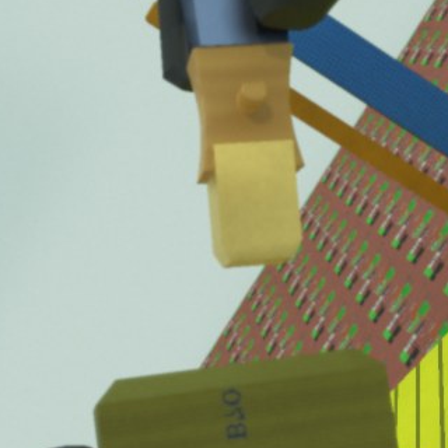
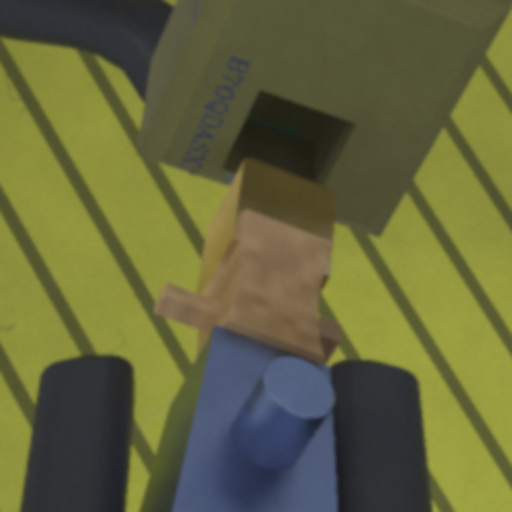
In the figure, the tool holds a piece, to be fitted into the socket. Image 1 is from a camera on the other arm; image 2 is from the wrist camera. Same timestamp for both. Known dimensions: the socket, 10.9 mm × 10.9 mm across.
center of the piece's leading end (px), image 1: (257, 262)
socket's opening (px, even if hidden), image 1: (280, 362)
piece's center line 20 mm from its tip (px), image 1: (242, 101)
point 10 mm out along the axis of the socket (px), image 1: (268, 281)
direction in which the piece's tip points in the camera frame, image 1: [0.09, 0.99, -0.08]
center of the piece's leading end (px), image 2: (272, 199)
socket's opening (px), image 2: (288, 146)
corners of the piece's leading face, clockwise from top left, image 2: (252, 157), (324, 186), (292, 240), (222, 213)
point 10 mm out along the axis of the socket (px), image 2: (287, 204)
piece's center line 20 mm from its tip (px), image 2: (254, 340)
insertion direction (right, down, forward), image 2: [0.02, -0.55, 0.84]
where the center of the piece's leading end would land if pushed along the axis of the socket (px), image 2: (274, 129)
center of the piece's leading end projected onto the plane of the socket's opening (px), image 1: (271, 362)

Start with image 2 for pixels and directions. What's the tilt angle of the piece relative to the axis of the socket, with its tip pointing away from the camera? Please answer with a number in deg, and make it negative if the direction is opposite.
-1

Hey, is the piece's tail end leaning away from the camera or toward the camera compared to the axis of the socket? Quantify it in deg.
1 degree away

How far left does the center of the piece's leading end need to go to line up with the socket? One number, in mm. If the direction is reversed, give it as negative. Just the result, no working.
-1

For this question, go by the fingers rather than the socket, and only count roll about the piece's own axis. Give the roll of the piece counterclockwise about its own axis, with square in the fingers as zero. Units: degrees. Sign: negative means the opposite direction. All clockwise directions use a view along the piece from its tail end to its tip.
-21

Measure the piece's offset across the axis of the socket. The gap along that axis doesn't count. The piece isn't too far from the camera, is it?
No, it isn't.

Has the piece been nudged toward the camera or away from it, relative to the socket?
Toward it

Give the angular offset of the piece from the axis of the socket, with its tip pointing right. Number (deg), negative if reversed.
+4

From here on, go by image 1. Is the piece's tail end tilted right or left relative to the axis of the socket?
right
